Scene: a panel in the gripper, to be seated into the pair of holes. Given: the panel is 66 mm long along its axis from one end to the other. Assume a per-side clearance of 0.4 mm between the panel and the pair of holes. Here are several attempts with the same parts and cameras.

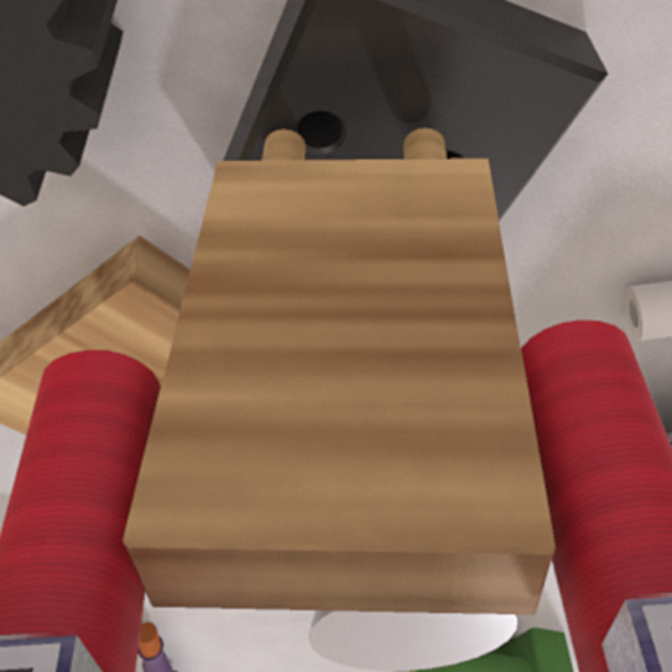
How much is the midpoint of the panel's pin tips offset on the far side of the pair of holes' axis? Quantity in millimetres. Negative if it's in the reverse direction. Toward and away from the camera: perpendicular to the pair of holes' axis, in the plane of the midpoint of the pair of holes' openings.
-3.4

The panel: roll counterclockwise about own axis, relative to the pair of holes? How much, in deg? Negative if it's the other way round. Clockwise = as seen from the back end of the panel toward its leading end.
25

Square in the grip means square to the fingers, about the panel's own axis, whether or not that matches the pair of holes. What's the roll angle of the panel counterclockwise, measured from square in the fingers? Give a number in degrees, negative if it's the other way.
0

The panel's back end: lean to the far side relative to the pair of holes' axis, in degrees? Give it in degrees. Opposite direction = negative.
-3
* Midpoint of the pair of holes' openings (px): (382, 151)
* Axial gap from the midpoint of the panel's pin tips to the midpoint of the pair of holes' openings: 1.6 mm

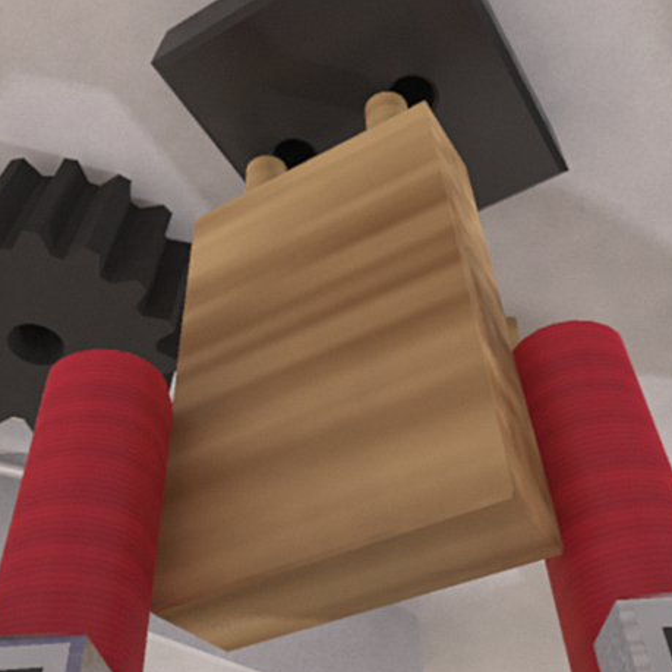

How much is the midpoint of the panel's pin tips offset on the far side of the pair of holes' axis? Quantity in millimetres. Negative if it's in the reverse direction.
0.4

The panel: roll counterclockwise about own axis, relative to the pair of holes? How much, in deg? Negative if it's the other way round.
-1

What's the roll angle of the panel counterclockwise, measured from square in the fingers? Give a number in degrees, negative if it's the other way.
29

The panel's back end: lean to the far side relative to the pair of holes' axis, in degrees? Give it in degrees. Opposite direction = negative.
6
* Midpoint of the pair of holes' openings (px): (350, 130)
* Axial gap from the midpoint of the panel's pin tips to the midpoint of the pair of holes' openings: 2.5 mm

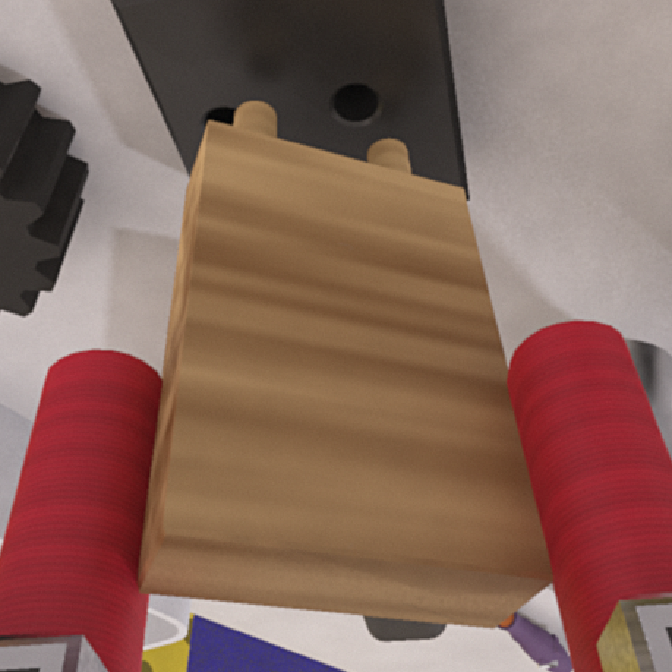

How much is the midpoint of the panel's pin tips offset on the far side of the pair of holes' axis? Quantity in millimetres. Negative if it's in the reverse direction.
-1.4

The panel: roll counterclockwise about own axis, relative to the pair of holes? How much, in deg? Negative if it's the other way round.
-33

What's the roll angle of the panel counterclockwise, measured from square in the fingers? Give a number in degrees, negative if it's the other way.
-23

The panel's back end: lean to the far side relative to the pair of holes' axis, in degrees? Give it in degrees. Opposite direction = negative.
-1
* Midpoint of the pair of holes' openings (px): (290, 116)
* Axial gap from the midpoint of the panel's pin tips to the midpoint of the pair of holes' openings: 5.8 mm

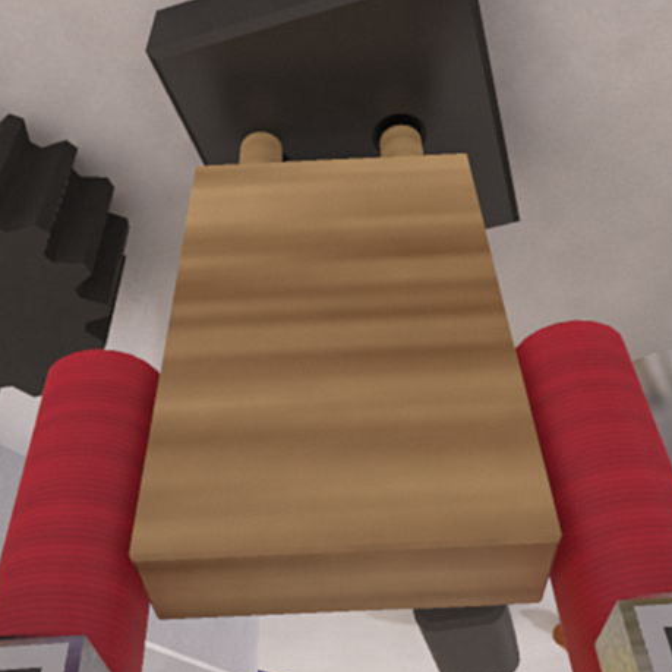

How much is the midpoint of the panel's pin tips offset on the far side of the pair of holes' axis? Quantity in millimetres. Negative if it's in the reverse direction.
-2.2

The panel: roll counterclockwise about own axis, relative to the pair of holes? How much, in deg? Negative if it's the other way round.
-14

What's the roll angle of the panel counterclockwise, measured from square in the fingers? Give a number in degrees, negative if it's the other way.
0

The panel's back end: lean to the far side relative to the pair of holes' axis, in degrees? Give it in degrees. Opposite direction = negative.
0
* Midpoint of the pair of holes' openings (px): (333, 153)
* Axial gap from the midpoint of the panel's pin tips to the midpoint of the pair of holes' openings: 0.5 mm

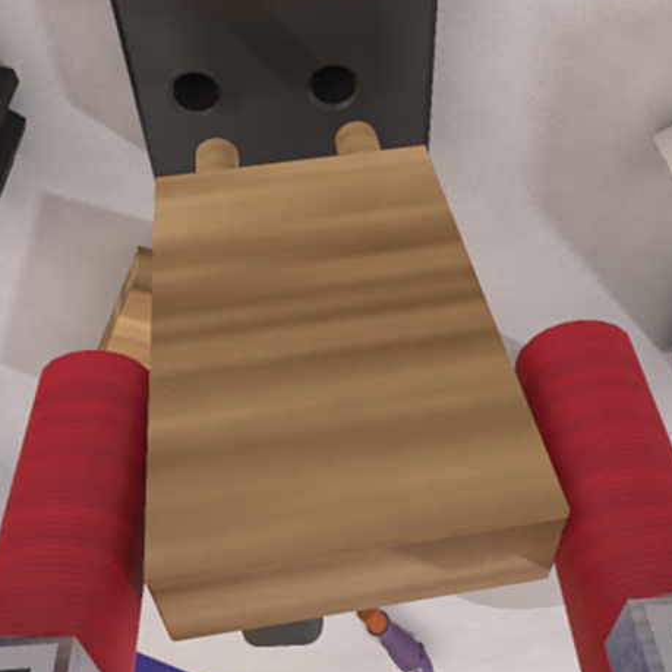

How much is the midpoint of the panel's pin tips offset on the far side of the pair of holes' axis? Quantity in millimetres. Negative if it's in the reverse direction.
5.0

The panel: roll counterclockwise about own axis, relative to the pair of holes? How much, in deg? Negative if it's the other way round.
0

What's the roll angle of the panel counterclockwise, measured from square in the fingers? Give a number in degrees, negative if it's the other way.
0

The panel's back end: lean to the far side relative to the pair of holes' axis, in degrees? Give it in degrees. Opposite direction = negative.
-2
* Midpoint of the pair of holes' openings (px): (264, 91)
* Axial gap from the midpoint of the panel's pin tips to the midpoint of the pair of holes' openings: 6.4 mm

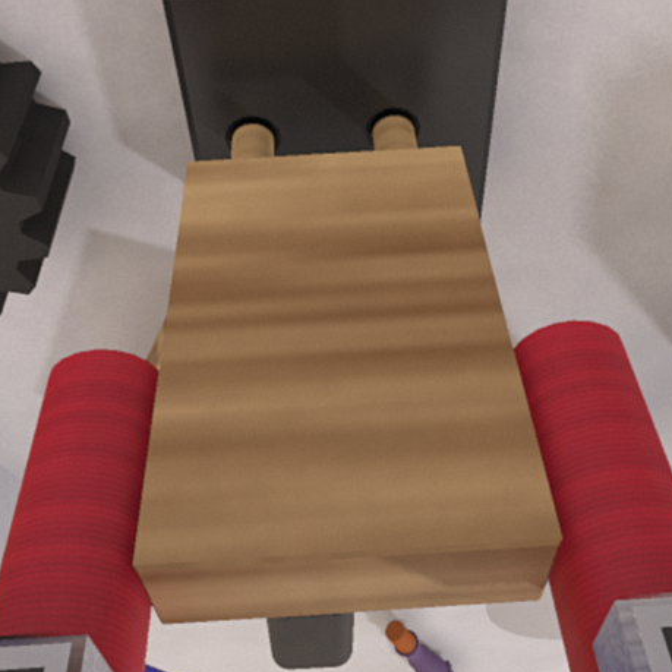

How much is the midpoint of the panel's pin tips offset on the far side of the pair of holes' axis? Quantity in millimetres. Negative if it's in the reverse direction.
0.0

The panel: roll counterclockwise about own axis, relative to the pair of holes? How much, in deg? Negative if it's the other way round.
0

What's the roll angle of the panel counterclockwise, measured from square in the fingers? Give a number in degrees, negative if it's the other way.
0

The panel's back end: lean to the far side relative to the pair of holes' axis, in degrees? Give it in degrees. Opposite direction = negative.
0
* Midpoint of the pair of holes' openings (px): (323, 134)
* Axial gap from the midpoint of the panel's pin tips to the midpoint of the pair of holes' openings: 0.2 mm

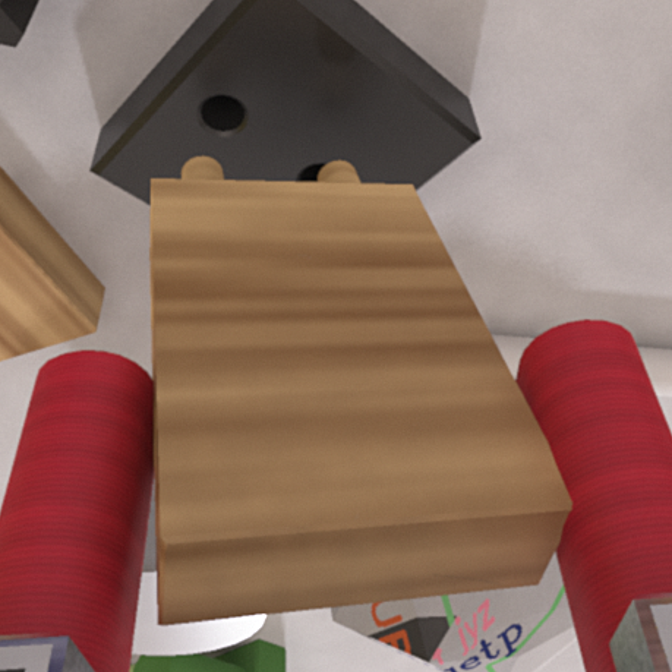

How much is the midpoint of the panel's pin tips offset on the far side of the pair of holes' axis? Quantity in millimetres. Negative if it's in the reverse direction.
-3.3

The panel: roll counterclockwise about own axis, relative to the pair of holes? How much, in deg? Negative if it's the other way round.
34

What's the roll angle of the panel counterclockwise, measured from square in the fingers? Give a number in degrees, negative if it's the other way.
-11

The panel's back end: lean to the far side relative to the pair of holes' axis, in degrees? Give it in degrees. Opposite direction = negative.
-8
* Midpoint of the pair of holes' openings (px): (273, 150)
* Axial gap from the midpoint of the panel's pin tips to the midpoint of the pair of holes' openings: 10.3 mm

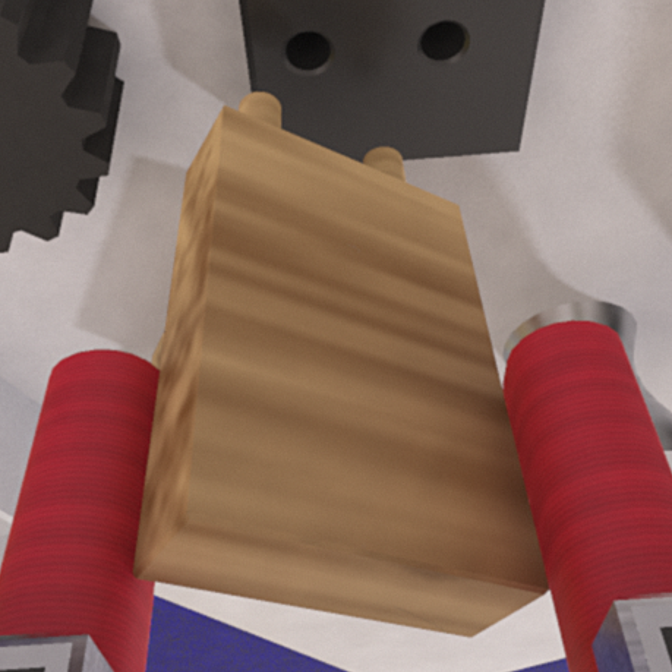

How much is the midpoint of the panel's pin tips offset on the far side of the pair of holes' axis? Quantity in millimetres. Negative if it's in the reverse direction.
5.6

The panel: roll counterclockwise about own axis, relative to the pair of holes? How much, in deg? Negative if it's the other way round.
-32

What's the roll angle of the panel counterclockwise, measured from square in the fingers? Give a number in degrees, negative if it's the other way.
-32

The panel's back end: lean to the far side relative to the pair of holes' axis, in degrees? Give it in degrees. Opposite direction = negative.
-3
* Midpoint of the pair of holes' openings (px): (376, 48)
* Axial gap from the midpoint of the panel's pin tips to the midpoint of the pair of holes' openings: 11.4 mm
